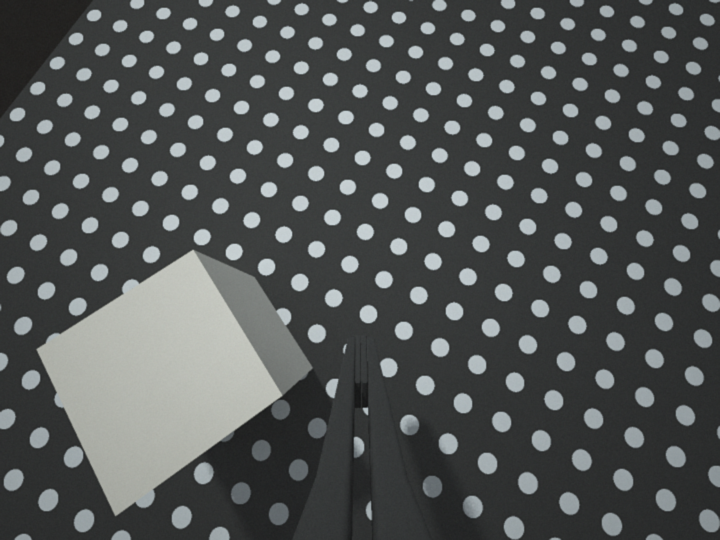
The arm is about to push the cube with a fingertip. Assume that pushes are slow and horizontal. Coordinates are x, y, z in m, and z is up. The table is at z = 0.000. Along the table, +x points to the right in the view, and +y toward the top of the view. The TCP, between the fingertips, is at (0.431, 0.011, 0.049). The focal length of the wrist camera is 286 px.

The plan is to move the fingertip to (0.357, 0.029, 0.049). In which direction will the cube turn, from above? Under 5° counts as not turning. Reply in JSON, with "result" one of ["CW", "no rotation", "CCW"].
{"result": "CCW"}

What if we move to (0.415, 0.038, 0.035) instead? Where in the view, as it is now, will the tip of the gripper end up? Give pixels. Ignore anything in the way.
(327, 285)

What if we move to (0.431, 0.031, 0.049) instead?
(360, 297)
